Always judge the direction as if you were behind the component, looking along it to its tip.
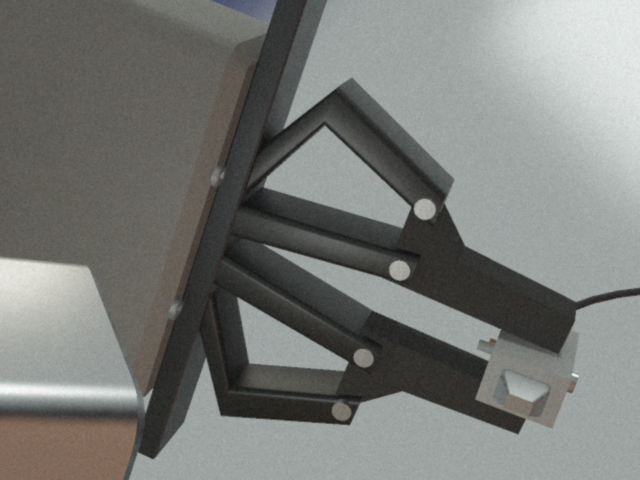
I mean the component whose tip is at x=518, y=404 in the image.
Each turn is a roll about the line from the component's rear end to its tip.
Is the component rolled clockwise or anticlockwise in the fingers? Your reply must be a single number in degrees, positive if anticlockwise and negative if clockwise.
-5
